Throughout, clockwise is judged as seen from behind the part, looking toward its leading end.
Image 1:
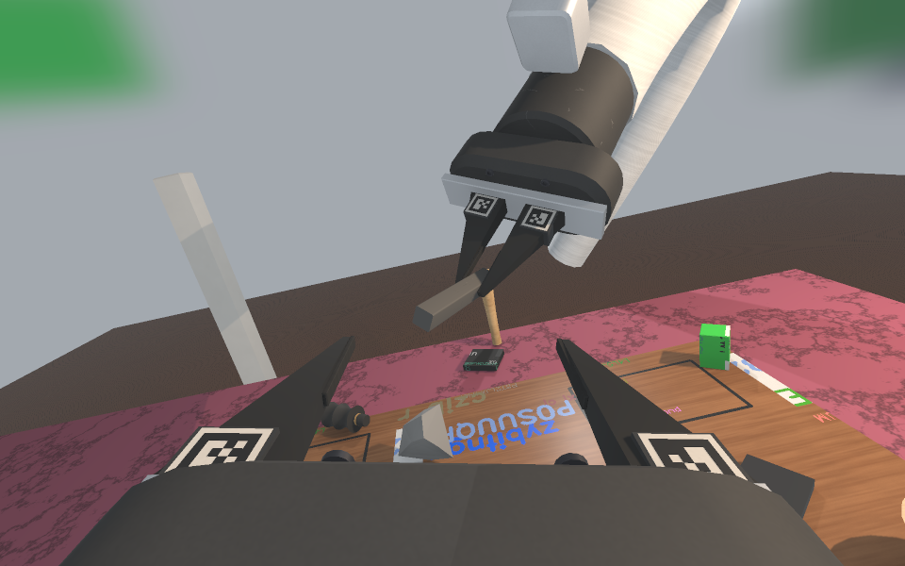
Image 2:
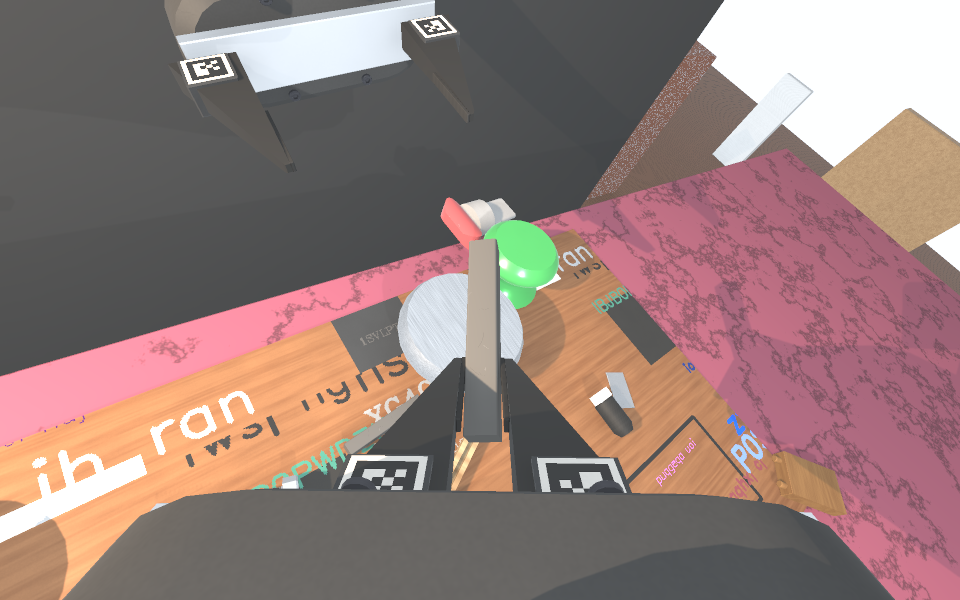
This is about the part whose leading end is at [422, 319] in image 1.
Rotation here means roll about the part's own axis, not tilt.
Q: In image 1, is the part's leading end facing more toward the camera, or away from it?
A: toward
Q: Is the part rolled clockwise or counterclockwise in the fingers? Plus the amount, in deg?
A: 9 degrees counterclockwise
